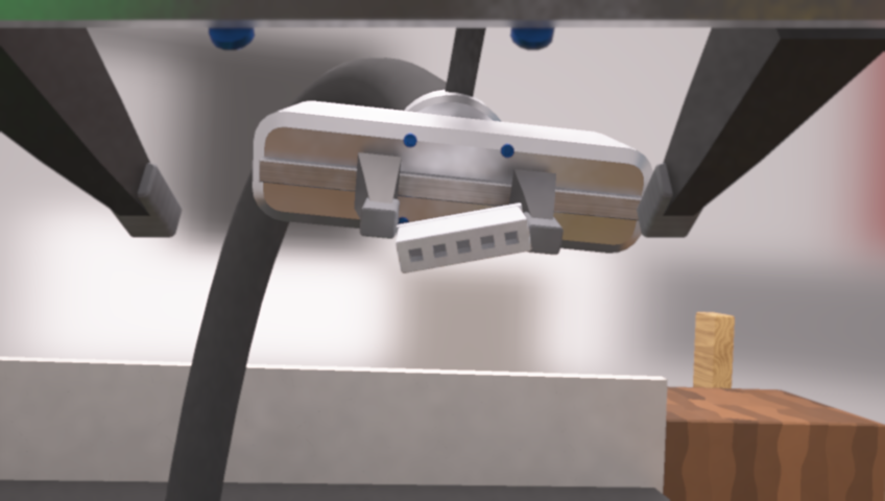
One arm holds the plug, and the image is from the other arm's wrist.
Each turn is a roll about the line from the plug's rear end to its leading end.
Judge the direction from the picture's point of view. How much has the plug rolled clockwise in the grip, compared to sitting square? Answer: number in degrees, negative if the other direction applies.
-16.2
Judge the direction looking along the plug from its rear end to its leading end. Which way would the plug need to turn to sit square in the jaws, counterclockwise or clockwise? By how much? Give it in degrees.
Counterclockwise, 16.2°
